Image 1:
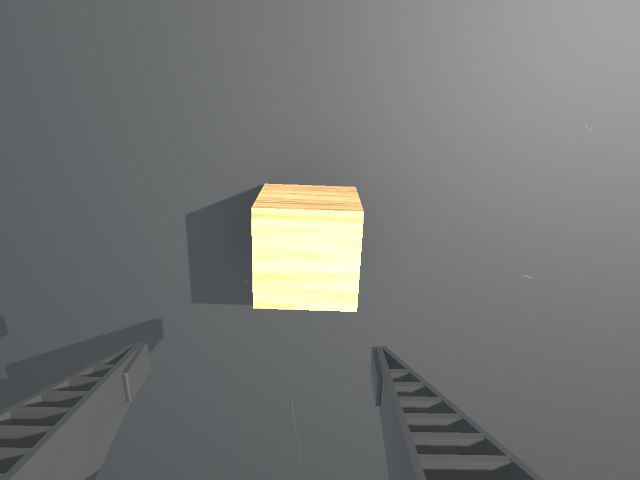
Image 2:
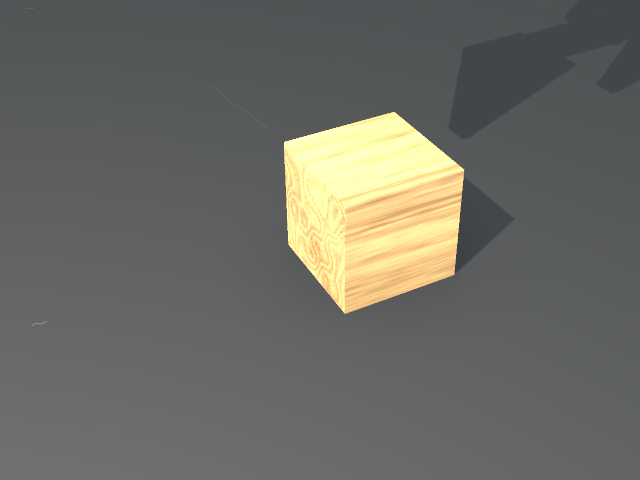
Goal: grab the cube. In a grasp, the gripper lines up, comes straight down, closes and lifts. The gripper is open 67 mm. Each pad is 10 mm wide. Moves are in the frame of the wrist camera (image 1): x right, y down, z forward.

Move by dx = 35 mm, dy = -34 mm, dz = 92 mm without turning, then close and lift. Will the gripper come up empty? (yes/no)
yes

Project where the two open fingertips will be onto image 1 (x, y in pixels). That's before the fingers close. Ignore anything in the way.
(288, 242) and (419, 245)

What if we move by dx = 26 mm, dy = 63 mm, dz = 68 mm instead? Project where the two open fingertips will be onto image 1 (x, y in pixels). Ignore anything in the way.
(264, 453) and (411, 456)

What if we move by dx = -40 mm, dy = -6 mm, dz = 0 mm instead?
(16, 336) and (238, 340)

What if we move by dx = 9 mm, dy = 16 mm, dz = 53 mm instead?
(217, 362) and (376, 364)

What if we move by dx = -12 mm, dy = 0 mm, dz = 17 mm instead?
(134, 342) and (330, 346)

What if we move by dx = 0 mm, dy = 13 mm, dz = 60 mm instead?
(202, 350) and (355, 352)

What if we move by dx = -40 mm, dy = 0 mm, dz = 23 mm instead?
(63, 338) and (251, 342)

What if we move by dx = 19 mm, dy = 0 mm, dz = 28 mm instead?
(229, 335) and (412, 339)

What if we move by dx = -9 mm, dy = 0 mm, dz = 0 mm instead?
(119, 356) and (341, 359)
